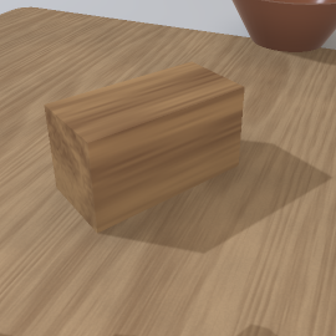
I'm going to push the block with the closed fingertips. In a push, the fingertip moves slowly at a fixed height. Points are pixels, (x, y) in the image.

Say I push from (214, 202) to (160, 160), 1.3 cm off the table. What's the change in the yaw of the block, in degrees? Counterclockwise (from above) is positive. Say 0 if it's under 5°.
0
